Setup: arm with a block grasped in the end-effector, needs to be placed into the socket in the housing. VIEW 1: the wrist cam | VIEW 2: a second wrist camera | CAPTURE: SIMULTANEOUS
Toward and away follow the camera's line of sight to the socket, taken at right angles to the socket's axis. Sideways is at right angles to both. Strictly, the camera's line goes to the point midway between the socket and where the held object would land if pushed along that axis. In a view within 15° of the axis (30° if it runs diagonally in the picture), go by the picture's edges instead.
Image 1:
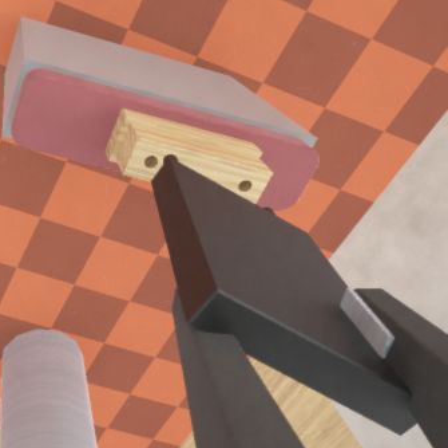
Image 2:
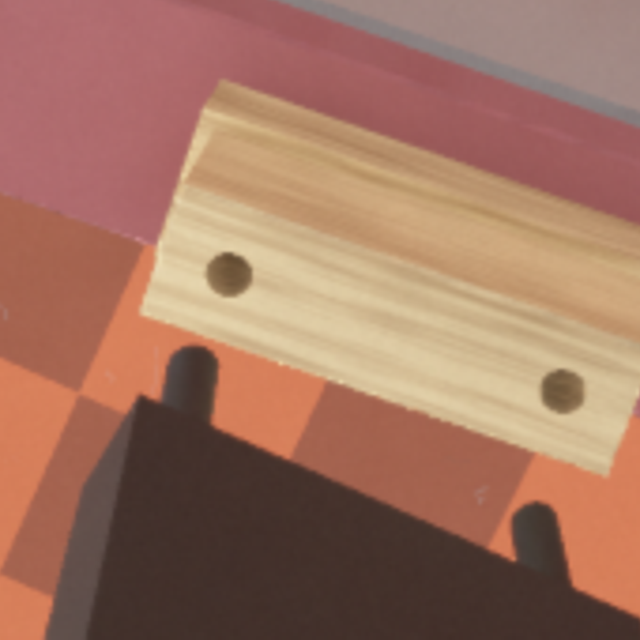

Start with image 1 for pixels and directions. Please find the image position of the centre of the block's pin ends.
(217, 186)
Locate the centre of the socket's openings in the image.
(198, 174)
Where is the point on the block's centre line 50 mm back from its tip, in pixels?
(267, 279)
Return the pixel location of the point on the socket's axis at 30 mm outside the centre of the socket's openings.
(232, 220)
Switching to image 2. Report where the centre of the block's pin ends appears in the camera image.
(367, 443)
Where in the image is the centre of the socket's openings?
(396, 333)
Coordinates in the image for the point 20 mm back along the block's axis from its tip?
(373, 611)
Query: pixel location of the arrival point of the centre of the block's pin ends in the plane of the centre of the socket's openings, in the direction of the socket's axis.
(384, 358)
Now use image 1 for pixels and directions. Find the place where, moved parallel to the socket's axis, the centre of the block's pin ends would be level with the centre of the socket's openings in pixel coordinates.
(202, 167)
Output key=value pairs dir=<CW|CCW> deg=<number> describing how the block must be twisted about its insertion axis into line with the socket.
dir=CCW deg=11.6
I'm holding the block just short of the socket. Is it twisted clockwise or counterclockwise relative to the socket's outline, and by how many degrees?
Clockwise, 11.6 degrees.
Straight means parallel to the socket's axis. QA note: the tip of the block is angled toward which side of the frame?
Right
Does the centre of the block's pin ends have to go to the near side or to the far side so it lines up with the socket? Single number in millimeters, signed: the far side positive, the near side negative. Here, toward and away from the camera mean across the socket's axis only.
1.6
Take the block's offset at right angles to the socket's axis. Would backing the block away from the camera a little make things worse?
No
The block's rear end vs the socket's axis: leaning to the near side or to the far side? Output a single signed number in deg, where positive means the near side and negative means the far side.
7.6
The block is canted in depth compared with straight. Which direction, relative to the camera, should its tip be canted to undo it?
Toward the camera
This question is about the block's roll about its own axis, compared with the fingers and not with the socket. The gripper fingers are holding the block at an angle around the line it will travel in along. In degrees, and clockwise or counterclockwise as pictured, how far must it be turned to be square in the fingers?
27.2 degrees, counterclockwise
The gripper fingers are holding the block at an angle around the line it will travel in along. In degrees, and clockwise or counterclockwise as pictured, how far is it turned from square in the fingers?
27.2 degrees, clockwise
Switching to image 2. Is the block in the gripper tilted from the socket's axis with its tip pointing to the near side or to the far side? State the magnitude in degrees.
near side, 1.6°
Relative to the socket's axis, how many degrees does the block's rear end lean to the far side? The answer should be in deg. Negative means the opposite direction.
1.6
